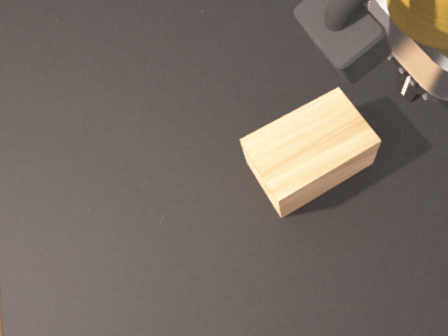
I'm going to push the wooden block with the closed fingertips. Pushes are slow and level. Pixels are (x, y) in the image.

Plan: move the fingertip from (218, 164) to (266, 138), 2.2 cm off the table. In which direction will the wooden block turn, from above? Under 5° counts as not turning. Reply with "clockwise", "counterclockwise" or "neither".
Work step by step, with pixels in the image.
In the image, it goes mostly right.
The center of mass is at (310, 152).
The push's line passes above the center of mass.
Pushing right, above the center of mass, turns it clockwise.
Answer: clockwise
